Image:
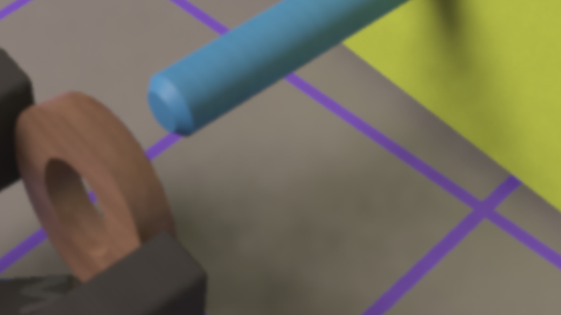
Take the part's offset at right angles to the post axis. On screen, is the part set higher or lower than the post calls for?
lower

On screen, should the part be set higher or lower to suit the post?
higher

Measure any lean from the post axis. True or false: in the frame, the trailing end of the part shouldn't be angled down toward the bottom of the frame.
False

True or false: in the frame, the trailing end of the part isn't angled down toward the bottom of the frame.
True

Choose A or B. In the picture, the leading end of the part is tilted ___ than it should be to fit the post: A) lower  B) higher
A

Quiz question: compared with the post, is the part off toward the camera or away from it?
Away from it

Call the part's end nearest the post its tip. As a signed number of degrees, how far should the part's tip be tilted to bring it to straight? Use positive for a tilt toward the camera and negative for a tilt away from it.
+7°
